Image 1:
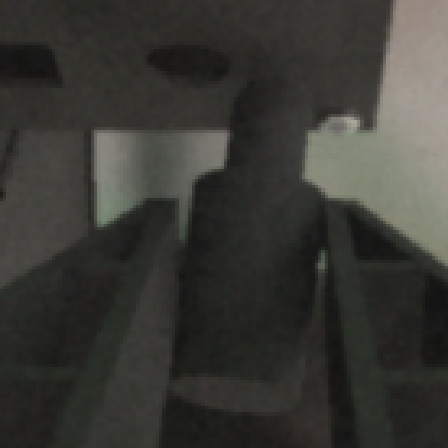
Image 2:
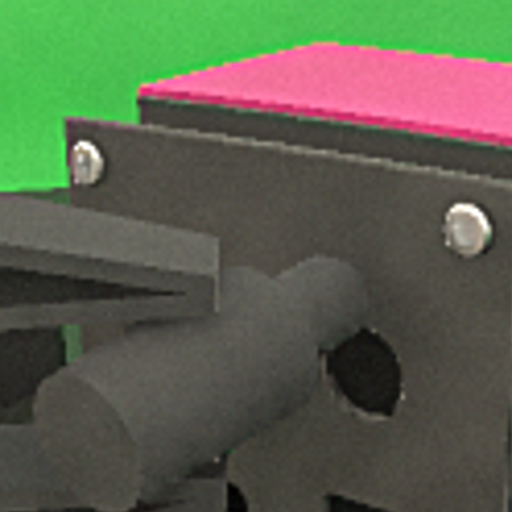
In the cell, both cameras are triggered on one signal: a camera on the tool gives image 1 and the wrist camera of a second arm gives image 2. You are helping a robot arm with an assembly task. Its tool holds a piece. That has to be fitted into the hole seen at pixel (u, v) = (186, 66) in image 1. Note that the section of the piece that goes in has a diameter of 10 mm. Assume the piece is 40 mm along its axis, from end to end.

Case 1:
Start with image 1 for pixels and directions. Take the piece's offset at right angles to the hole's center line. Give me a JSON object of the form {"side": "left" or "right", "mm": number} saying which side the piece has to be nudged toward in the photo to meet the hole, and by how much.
{"side": "left", "mm": 11.3}
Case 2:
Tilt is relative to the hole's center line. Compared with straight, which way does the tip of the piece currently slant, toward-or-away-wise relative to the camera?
Away from the camera
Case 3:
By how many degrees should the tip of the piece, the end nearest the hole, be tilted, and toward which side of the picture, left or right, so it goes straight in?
7° to the left
